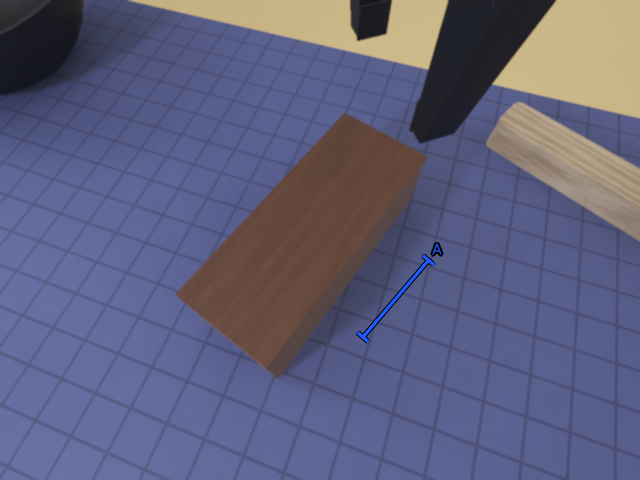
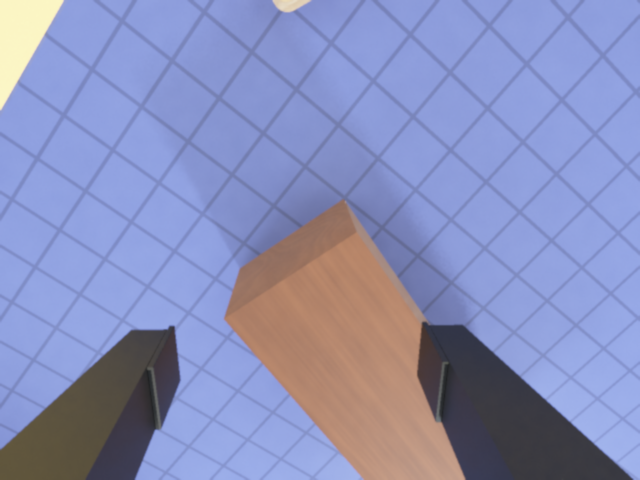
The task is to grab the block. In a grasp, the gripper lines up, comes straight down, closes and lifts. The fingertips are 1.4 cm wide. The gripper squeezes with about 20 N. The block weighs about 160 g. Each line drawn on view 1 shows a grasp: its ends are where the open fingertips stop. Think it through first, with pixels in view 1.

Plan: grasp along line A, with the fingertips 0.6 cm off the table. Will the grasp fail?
Open fingertips: (363, 337) and (428, 260)
Way in: clear.
Between the pads: nothing. They close 1.5 cm to the side of it.
Answer: Yes
